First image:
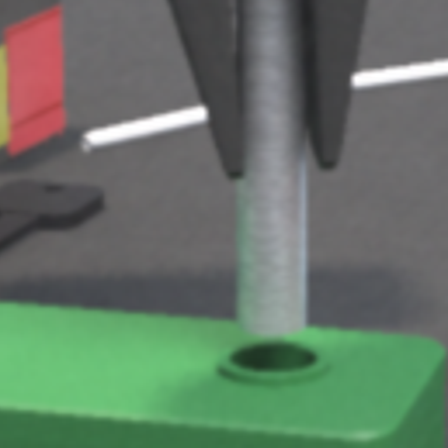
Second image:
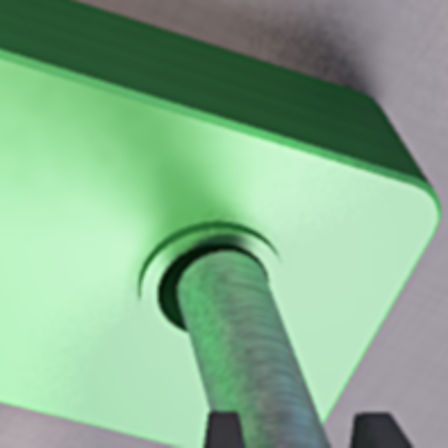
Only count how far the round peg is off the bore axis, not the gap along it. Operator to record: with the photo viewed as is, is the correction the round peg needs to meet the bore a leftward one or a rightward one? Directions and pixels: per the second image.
Leftward
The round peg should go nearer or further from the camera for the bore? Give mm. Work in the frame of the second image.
Further, 2.8 mm.
